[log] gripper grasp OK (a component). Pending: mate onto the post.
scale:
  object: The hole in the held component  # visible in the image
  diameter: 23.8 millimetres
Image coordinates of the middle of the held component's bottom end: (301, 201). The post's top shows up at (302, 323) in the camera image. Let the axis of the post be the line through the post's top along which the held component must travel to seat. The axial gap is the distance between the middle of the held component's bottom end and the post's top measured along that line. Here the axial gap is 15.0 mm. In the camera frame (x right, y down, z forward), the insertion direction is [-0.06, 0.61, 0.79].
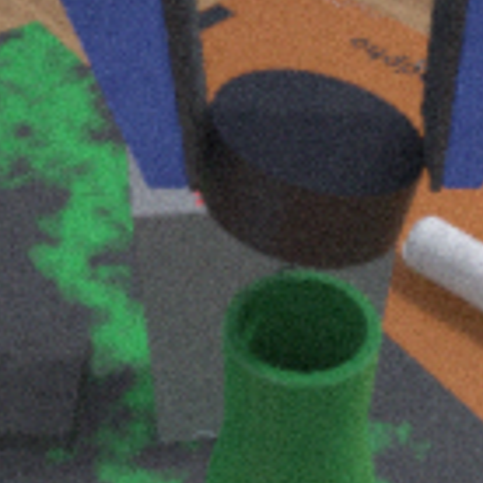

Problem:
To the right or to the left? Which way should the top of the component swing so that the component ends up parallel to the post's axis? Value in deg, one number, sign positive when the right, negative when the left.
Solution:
-10

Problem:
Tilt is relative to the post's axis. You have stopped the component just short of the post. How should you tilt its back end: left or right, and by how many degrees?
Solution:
Left, 10°

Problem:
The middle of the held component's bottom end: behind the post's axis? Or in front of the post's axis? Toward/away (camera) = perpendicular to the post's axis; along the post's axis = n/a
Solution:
Behind

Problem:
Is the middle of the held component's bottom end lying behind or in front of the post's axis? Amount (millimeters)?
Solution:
Behind, 9 mm

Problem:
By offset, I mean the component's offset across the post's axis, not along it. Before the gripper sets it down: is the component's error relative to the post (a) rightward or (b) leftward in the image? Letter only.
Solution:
b

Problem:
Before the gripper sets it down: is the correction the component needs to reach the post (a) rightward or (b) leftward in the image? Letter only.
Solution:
a
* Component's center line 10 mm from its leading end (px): (319, 138)
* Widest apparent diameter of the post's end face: 153 px
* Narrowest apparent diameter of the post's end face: 111 px
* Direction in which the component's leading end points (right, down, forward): [-0.23, 0.65, 0.73]
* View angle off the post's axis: 44°
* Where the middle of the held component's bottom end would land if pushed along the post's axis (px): (296, 281)
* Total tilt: 11°
